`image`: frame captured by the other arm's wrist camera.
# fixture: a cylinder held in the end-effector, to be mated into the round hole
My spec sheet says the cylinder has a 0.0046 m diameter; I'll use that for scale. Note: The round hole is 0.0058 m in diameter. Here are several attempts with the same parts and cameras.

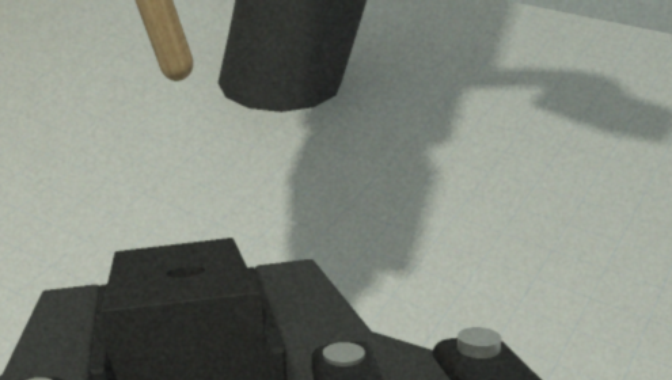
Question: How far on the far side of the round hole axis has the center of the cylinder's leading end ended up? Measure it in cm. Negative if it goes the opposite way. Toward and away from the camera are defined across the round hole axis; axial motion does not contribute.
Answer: 0.0

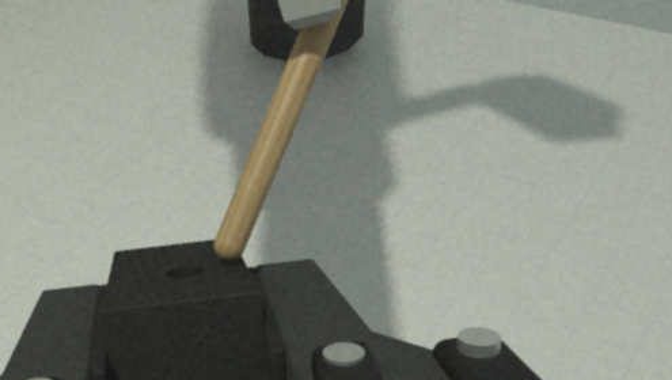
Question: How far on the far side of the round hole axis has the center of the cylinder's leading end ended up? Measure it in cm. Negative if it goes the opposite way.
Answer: 0.0

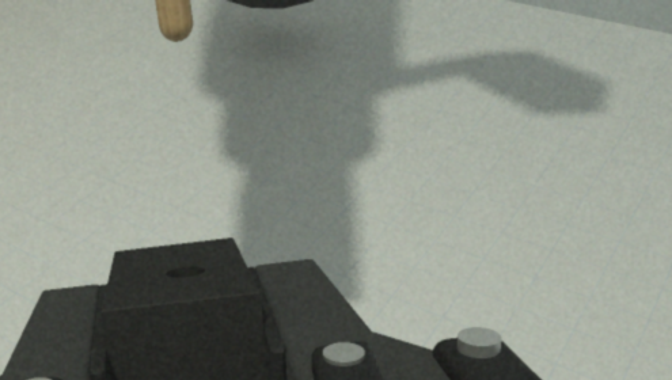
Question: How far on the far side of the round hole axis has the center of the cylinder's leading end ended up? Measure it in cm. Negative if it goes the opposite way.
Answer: 0.0

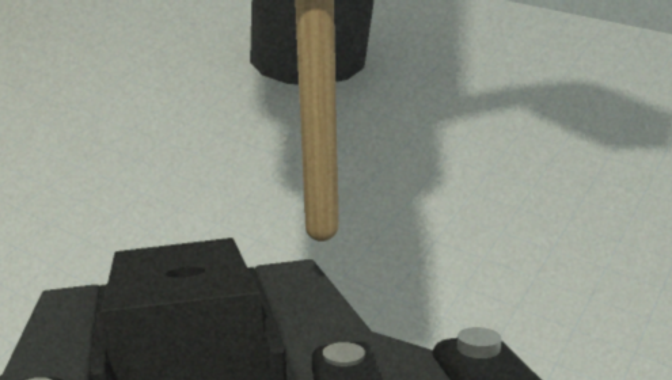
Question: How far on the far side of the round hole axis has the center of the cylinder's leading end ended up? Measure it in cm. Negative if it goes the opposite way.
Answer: -0.3

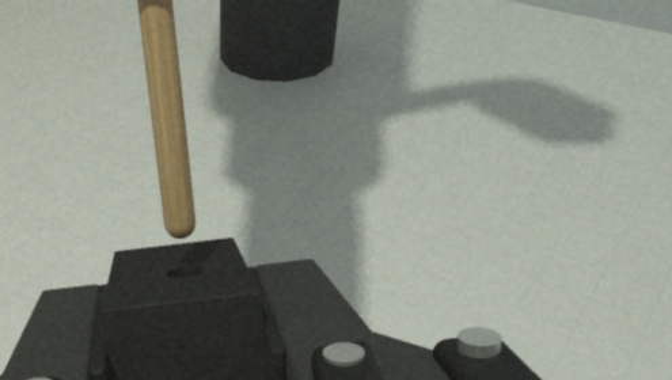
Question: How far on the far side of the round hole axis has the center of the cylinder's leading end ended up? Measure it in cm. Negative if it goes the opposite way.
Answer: 0.0

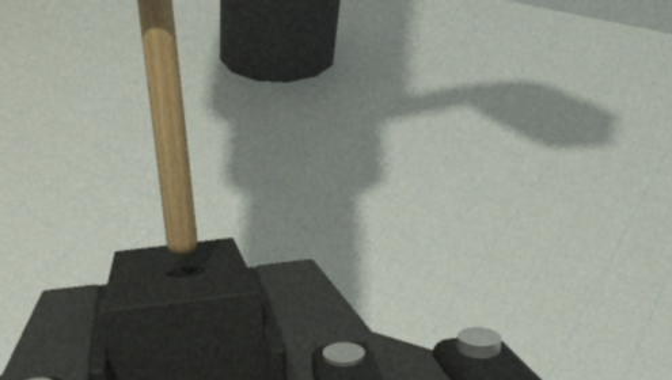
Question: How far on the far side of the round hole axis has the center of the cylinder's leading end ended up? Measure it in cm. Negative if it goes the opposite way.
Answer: 0.0
